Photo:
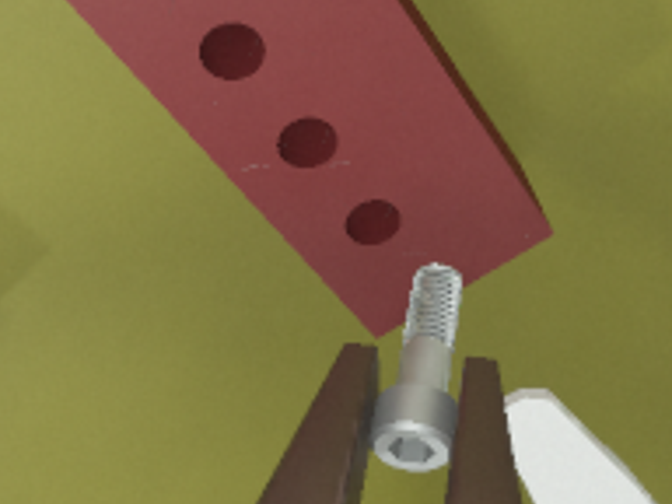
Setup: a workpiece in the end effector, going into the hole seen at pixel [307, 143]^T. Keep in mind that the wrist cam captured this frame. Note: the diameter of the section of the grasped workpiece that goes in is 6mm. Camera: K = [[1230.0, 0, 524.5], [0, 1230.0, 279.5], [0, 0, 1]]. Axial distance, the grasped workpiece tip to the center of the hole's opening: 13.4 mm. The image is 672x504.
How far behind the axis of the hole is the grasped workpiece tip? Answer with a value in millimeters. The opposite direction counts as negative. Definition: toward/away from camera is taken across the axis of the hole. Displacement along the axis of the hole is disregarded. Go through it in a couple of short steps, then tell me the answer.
Tip at x=438, y=278, hole at x=307, y=143
Gap along the axis ≈ 13.4 mm
Pushed straight in, it lands at x=415, y=213
Its miss has a component of 98.5 px away from the viewer
Scale that way ≈ 6.59 px/mm
Offset = 98.5 / 6.59 = 14.9 mm
Final answer: 14.9

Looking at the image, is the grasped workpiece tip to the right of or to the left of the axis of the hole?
Right

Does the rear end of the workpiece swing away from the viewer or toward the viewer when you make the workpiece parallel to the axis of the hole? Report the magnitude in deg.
Toward, 7°

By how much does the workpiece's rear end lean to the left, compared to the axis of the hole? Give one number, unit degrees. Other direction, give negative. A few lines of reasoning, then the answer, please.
Tip at x=438, y=278
20 mm back along its center line: x=416, y=418
If it were straight, that would be at x=480, y=393
The difference has a component of 68.4 px to the left
At about 9.22 px/mm, that's 68.4 / 9.22 = 7.4 mm
Its rear end leans asin(7.4 / 20) = 22° that way, so its tip points to the right
Final answer: 22
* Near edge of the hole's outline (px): x=299, y=119
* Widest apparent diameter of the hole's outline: 61 px
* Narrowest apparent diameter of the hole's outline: 50 px
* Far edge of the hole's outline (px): x=316, y=167
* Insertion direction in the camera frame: [-0.28, -0.62, 0.73]
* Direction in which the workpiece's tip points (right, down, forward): [0.08, -0.77, 0.64]
